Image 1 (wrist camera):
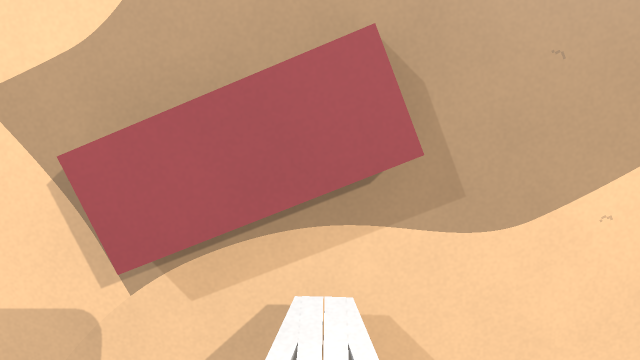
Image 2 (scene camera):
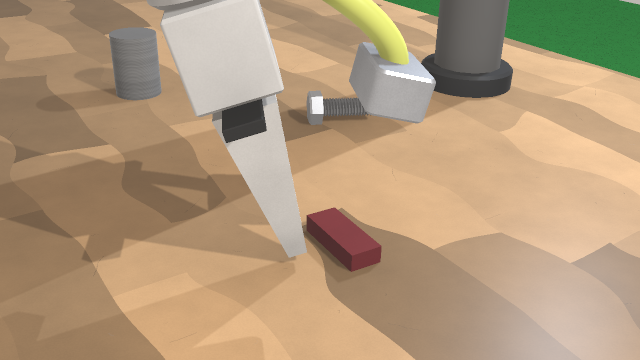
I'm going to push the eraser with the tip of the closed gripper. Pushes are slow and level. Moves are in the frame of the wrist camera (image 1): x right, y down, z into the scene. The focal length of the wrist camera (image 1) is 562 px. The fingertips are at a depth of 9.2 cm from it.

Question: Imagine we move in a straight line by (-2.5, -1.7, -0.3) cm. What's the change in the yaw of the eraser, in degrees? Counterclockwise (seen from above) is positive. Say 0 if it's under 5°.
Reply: -20
